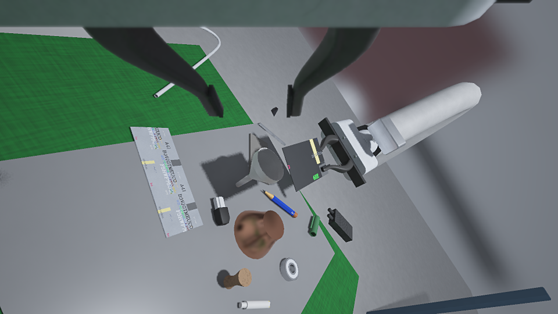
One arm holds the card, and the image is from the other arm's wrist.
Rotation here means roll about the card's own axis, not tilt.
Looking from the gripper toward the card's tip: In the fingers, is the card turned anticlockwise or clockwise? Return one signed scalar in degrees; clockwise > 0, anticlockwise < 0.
-15
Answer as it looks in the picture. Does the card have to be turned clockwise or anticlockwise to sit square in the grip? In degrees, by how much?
15° anticlockwise
